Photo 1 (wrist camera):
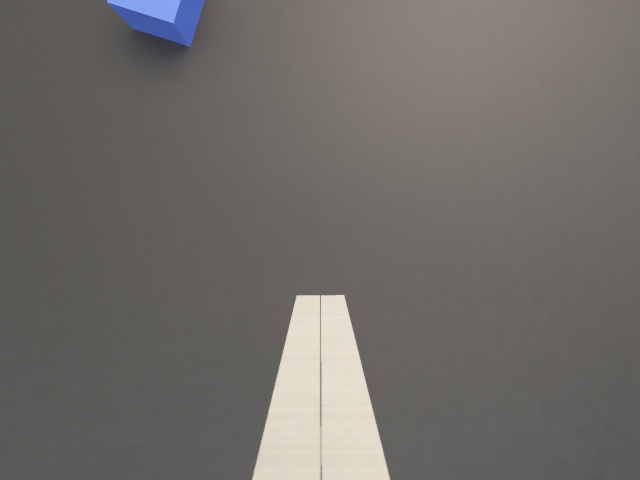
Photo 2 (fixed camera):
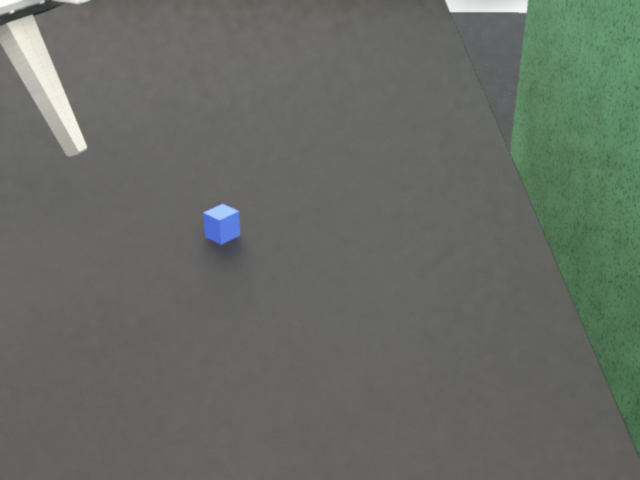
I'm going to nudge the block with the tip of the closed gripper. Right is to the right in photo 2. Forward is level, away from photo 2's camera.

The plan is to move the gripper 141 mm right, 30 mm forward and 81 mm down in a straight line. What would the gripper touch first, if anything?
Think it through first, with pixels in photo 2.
Path of the gripper's tip: (77, 153) to (253, 221)
Height above the table: 84 mm to 3 mm
After 126 mm, a finger hits the block at (215, 207).
Answer: The block
